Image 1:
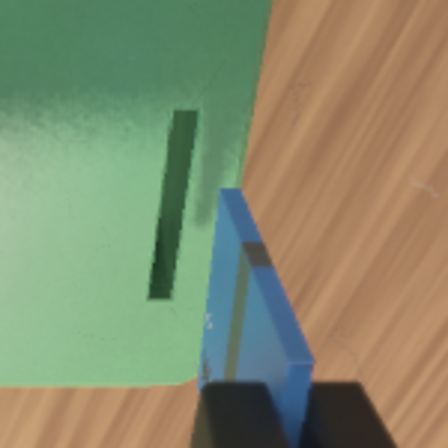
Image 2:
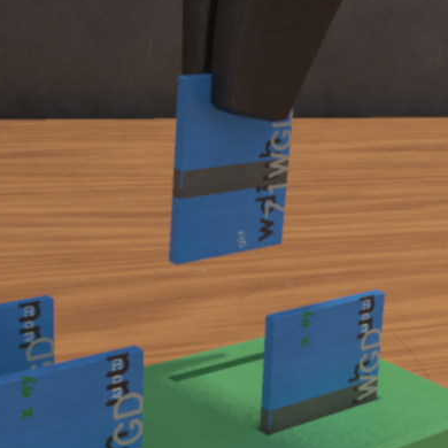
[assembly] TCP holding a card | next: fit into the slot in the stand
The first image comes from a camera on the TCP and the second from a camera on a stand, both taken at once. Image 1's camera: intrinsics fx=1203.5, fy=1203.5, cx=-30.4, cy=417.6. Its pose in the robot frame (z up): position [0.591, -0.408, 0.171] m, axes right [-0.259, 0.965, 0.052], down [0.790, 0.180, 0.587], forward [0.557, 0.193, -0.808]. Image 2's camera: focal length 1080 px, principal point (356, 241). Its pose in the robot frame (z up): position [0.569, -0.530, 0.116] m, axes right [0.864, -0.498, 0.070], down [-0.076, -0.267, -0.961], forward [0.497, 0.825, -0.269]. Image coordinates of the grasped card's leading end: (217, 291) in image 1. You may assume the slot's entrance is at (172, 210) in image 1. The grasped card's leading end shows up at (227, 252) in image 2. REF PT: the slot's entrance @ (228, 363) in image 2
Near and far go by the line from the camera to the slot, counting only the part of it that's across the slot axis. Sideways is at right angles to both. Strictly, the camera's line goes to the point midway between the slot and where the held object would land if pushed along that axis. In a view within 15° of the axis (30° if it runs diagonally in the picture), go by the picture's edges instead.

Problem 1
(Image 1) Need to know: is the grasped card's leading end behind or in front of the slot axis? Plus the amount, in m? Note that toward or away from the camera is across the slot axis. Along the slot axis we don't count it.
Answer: in front, 0.0004 m

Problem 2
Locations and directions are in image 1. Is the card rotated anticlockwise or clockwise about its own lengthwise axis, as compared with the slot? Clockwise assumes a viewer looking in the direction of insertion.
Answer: anticlockwise

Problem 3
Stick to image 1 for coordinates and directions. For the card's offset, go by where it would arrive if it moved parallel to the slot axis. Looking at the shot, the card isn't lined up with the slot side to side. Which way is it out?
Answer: Right

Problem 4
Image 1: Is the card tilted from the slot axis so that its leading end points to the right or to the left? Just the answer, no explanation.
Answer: right

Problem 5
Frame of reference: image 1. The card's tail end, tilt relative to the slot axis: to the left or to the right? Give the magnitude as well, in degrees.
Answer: left, 2°
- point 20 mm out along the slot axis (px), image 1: (207, 293)
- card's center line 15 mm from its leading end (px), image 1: (243, 369)
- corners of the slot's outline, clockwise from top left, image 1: (174, 111), (199, 111), (171, 299), (148, 299)
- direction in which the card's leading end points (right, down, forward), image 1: [0.00, -0.59, 0.81]
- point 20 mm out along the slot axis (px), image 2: (233, 258)
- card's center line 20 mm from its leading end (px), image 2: (235, 142)
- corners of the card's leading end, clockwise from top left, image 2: (168, 262), (274, 241), (281, 244), (176, 265)
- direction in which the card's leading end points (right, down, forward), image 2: [-0.10, 0.95, 0.30]
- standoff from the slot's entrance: 0.0210 m
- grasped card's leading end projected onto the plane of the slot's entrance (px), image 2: (222, 362)
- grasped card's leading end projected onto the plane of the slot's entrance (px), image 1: (179, 204)

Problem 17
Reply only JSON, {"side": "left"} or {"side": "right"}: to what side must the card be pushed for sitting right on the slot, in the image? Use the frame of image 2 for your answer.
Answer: {"side": "right"}

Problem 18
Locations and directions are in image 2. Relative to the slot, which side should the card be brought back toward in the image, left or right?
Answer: Right
